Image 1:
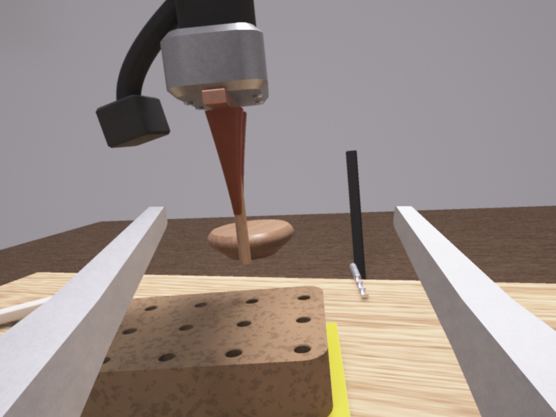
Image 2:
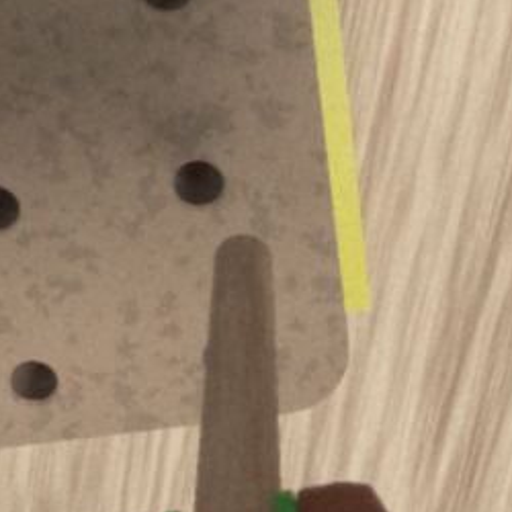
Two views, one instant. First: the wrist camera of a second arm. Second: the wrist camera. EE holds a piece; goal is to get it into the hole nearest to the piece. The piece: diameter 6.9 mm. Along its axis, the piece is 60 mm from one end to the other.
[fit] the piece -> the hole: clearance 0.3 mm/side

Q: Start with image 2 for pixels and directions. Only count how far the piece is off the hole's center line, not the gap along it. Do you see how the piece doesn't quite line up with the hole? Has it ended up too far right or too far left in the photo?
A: It's ended up too far right.
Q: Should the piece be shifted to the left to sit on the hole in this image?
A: Yes
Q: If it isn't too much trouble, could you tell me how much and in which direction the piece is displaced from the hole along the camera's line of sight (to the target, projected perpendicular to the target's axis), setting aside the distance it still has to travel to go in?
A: 3.5 mm toward the camera
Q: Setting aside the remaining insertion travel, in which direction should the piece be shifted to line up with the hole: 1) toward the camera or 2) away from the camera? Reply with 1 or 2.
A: 2
